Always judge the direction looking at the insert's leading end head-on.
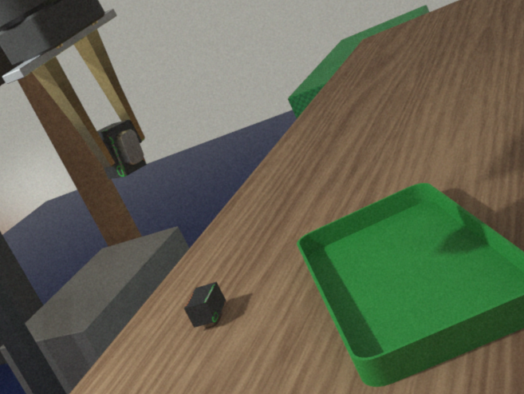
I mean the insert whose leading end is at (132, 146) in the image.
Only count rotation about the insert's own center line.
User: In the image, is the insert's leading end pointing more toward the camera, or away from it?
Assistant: toward
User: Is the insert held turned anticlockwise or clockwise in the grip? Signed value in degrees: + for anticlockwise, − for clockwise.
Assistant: -10
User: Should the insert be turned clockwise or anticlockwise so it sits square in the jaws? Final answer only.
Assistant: anticlockwise
